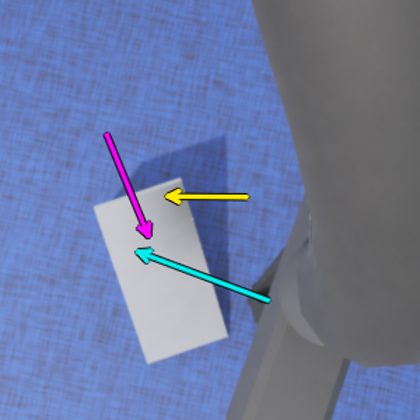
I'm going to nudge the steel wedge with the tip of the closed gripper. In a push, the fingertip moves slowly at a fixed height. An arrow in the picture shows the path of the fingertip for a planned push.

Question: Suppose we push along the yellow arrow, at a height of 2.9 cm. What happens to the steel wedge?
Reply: It slides, and turns counterclockwise by about 20° (seen from above).

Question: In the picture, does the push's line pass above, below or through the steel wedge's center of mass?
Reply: Above it

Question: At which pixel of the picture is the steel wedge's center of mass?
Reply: [155, 252]

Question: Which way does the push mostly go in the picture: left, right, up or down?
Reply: left

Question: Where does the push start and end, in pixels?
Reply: From [246, 197] to [167, 196]
